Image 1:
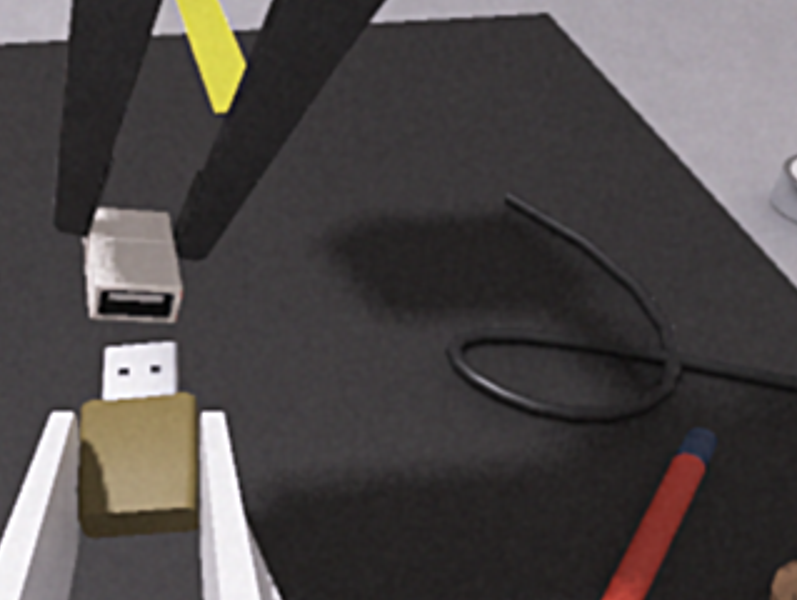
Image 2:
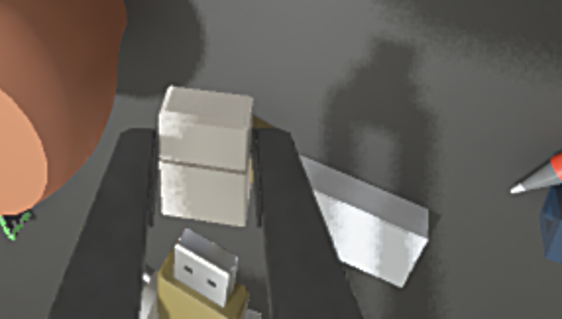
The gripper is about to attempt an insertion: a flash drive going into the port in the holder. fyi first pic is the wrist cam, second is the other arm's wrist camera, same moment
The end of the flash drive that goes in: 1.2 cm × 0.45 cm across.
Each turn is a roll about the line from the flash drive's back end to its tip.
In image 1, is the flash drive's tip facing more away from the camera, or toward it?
Away

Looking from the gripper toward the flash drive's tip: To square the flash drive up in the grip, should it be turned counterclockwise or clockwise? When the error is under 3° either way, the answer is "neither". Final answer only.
Clockwise

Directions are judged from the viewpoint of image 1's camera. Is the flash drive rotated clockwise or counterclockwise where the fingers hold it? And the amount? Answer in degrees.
Counterclockwise, 8°
